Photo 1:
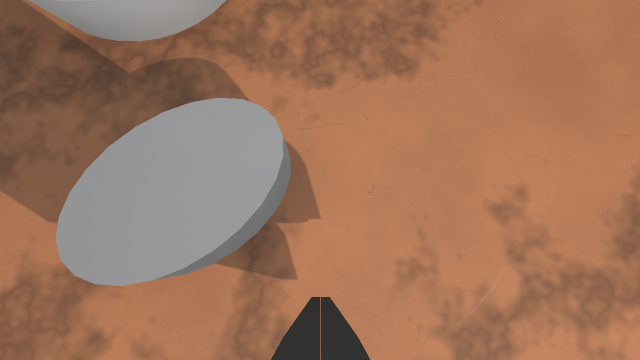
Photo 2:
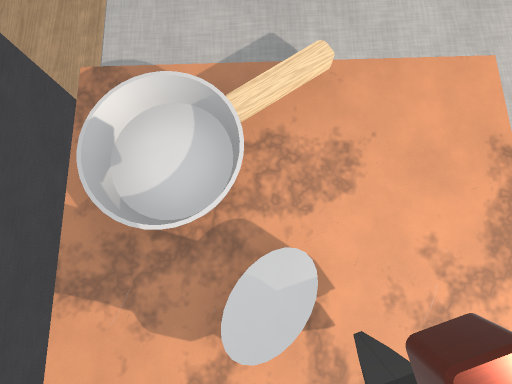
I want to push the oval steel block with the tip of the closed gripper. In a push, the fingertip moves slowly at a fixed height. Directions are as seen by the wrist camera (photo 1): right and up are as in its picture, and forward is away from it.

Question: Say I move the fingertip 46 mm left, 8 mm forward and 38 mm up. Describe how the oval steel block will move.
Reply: It slides along with almost no turn.

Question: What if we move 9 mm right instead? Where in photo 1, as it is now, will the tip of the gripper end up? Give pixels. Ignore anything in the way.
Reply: (344, 310)
